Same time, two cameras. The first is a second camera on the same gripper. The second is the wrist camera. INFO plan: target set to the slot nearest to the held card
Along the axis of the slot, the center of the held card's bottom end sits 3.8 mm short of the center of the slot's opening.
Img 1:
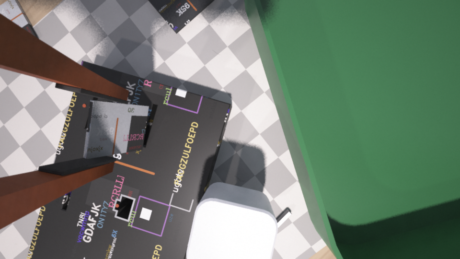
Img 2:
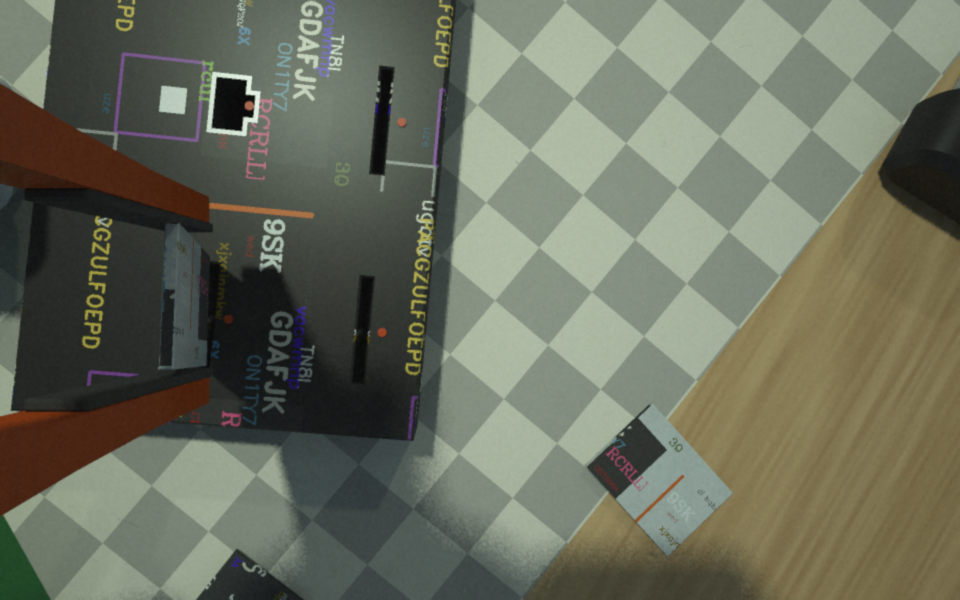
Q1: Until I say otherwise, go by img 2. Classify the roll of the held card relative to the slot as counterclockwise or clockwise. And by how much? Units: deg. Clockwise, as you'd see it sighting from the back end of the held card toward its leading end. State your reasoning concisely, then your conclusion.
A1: Across its leading end, its midline runs from [201, 365] to [204, 256]
Matched to the slot, that would run from [195, 365] to [210, 256]
So it's rolled about 5° counterclockwise
Answer: counterclockwise, 5°
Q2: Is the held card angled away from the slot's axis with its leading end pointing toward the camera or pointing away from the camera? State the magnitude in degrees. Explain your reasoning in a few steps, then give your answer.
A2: Leading end at [202, 310]
30 mm back along its center line: [171, 296]
If it were straight, that would be at [117, 310]
The difference has a component of 50.3 px toward the camera
At about 6.3 px/mm, that's 50.3 / 6.3 = 8.0 mm
Its back end leans asin(8.0 / 30) = 15° that way, so its leading end points away from the camera
Answer: away, 15°
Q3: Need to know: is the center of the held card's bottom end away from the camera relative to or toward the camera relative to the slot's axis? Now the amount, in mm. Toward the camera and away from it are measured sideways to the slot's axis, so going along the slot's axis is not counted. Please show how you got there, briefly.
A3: Img 2: leading end at [202, 310], slot at [208, 317]
Img 1: leading end at [144, 127], slot at [148, 125]
Let g be the gap along the axis, d the offset away from img 2's camera, and s the offset downward in img 2
s ≈ -1.6 mm
In img 2 it looks 1.0 mm out along the axis: 0.4 g + 0.91 d + 0.01 s = 1.0
In img 1 it looks 2.3 mm out along the axis: 0.41 g - 0.9 d - 0.14 s = 2.3
Solving: g = 3.8 mm, d = -0.6 mm
Answer: toward, 0.6 mm
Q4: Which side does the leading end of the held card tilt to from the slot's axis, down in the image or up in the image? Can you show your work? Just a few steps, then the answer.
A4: Leading end at [202, 310]
30 mm back along its center line: [171, 296]
If it were straight, that would be at [117, 310]
The difference has a component of 13.7 px up in the image
At about 6.09 px/mm, that's 13.7 / 6.09 = 2.2 mm
Its back end leans asin(2.2 / 30) = 4° that way, so its leading end points down in the image
Answer: down
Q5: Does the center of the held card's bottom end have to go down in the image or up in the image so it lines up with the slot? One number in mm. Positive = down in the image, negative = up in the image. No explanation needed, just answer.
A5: +1.6
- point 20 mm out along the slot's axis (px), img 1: [130, 124]
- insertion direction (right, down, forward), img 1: [0.06, -0.01, 1.00]
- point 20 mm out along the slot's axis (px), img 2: [159, 319]
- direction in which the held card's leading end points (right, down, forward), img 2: [-0.32, 0.10, 0.94]
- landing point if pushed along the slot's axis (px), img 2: [210, 310]
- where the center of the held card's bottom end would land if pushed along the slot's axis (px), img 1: [147, 127]
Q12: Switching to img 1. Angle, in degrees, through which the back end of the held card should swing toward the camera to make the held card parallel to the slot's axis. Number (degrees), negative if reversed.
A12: +16
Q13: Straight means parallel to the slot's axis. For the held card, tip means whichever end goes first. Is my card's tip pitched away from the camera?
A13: No.
